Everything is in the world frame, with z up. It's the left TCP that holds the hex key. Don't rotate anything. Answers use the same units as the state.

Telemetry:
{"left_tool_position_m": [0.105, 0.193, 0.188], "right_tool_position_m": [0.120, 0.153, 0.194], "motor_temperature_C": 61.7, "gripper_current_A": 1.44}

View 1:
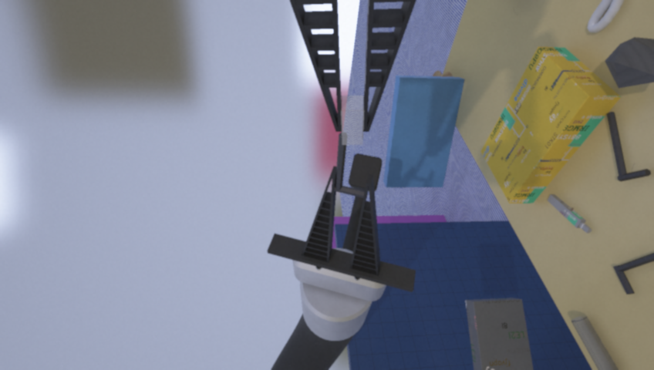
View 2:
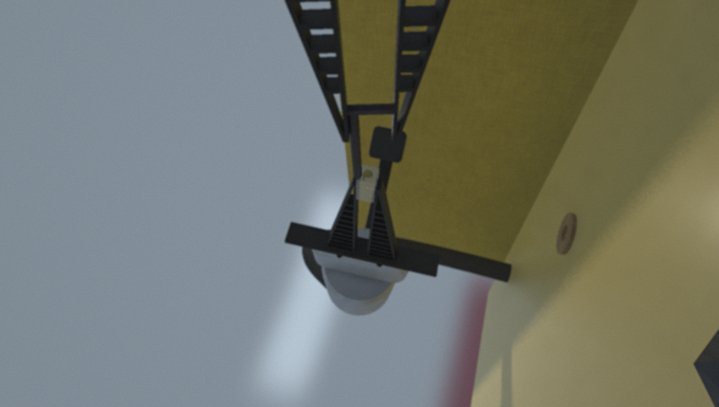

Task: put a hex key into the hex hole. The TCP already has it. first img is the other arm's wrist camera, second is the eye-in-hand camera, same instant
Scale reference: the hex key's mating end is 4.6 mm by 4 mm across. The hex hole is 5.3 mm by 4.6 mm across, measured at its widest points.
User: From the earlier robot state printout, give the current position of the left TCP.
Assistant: [0.105, 0.193, 0.188]

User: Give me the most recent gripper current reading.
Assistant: 1.44 A
